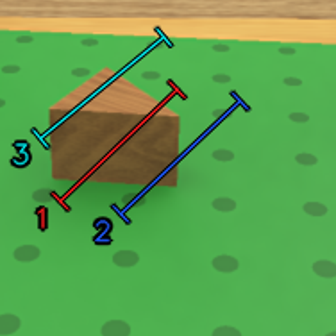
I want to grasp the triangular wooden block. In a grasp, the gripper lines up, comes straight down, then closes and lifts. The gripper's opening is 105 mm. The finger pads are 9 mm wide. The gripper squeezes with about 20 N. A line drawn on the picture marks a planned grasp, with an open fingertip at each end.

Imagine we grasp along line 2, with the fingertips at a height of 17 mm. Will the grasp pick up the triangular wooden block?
No
